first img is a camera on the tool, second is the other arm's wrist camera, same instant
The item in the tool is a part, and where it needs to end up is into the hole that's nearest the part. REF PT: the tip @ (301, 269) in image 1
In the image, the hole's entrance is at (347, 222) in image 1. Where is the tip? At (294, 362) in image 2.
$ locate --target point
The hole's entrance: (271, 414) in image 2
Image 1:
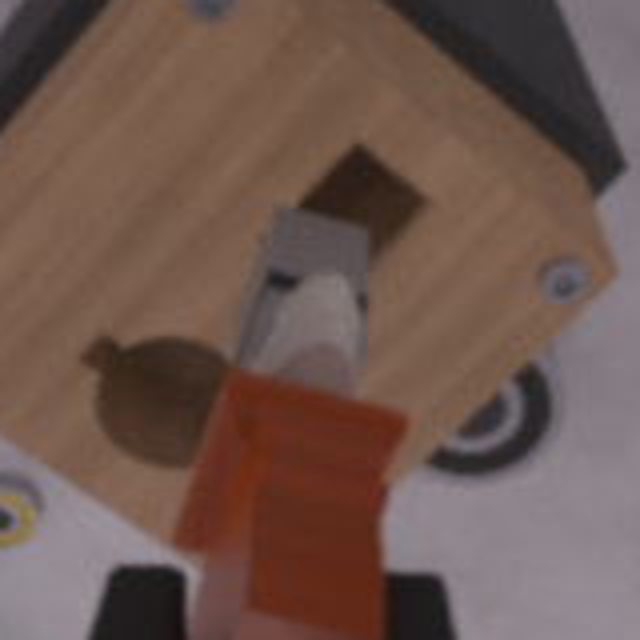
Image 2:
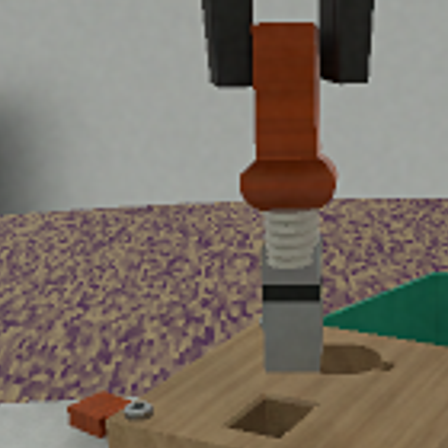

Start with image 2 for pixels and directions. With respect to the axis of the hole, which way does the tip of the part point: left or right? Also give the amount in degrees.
0°
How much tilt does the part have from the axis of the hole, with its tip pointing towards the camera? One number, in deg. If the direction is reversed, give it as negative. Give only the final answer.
6
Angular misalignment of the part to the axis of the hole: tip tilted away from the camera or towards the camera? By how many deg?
6° towards
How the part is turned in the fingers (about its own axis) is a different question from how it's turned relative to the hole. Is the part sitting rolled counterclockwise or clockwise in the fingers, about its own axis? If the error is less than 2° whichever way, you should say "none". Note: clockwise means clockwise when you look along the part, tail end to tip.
clockwise
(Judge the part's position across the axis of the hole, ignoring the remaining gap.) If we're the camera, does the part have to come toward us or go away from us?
toward us
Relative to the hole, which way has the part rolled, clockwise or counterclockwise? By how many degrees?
23° counterclockwise
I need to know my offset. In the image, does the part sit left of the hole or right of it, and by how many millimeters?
Right of it, 5.4 mm
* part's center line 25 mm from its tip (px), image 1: (293, 391)
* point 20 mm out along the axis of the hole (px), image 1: (348, 293)
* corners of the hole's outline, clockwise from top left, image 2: (226, 425), (265, 394), (315, 404), (278, 436)
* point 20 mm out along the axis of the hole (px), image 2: (269, 330)
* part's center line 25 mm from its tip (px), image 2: (292, 250)
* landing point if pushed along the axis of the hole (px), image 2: (295, 409)
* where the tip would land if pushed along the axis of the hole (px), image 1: (303, 230)
